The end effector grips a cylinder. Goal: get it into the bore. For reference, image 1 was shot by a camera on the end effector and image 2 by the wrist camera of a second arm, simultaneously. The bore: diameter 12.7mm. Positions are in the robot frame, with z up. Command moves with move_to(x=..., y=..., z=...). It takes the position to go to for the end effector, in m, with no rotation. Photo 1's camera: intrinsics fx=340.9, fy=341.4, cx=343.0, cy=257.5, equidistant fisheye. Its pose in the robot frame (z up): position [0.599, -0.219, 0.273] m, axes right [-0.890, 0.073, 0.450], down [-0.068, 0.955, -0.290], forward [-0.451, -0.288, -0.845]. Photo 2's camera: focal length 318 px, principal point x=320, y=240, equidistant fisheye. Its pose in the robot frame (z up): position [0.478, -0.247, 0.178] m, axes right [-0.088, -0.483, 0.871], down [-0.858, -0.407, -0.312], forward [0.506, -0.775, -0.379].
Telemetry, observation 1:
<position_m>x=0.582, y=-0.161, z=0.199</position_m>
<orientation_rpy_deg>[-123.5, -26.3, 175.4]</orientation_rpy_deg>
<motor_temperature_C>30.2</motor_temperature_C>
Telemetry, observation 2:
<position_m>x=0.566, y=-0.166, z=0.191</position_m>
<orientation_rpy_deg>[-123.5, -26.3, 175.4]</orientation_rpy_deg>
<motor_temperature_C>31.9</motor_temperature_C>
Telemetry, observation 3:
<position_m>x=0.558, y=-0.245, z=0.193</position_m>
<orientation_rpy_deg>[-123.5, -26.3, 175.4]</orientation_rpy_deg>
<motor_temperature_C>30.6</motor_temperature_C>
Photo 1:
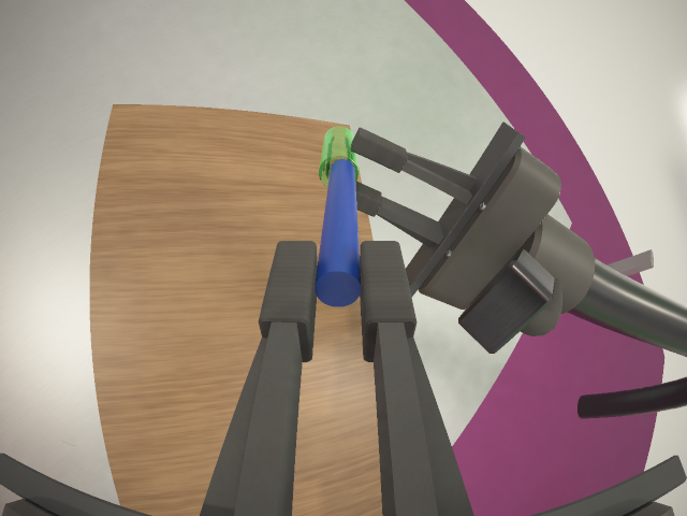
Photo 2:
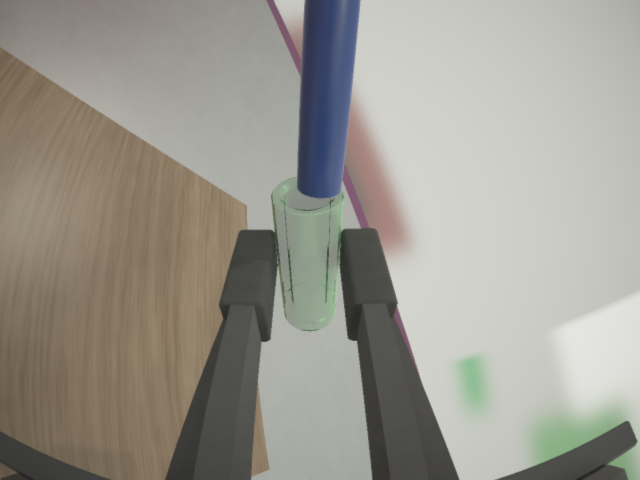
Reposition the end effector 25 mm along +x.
move_to(x=0.583, y=-0.245, z=0.193)
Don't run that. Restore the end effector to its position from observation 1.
move_to(x=0.582, y=-0.161, z=0.199)
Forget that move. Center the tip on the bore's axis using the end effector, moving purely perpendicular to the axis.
move_to(x=0.559, y=-0.244, z=0.190)
